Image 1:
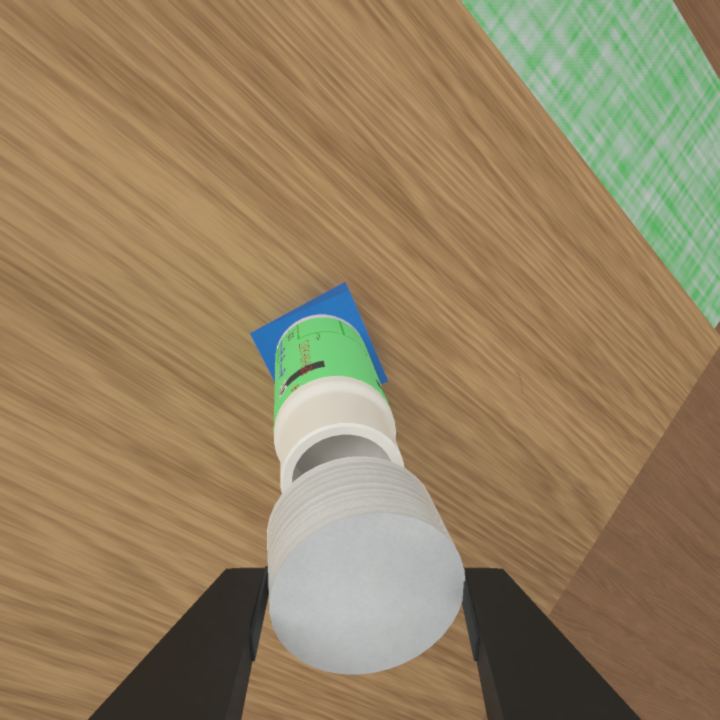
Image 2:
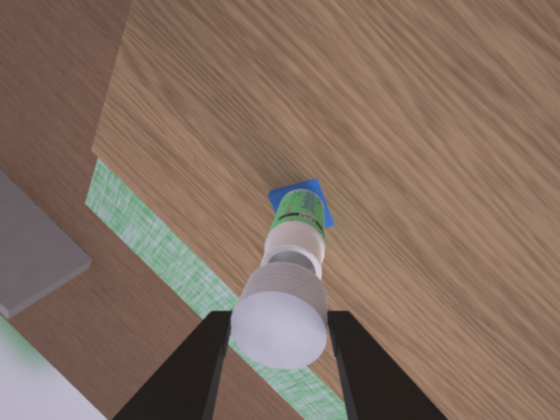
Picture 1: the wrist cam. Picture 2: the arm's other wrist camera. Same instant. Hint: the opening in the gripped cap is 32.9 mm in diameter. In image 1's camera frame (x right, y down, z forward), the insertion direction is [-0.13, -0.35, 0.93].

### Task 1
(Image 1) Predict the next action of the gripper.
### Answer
Swing the gripped cap's back end 2° left, pivoting on its leading end. Then slide it straight on.
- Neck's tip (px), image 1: (343, 480)
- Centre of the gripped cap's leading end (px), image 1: (352, 530)
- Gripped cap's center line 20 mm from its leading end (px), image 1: (368, 594)
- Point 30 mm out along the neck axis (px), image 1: (357, 558)
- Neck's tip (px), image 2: (290, 273)
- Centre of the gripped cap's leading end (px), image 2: (285, 298)
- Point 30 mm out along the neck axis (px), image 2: (283, 312)
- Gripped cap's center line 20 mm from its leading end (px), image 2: (277, 330)
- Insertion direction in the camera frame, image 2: [0.13, -0.35, 0.93]
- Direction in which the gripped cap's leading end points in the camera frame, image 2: [0.17, -0.35, 0.92]
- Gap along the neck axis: 20.5 mm
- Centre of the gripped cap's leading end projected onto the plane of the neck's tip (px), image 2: (290, 272)
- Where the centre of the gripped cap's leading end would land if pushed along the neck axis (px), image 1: (343, 481)
